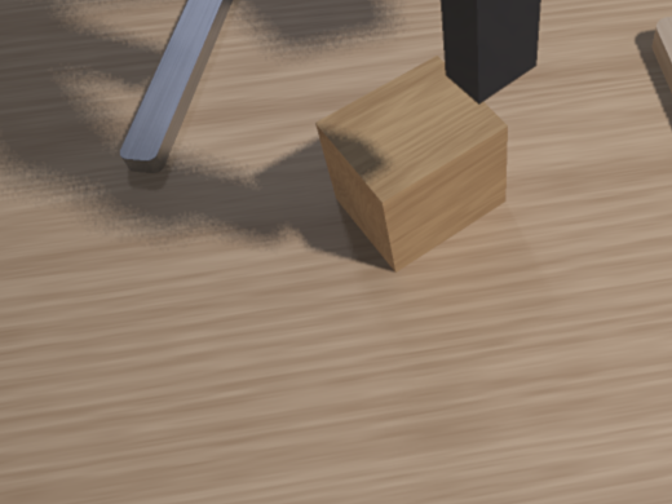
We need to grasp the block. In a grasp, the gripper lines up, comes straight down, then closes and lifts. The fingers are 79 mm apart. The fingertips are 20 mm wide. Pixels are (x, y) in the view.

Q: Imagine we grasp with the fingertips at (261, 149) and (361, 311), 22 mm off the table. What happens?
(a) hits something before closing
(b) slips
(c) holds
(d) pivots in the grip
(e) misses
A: e
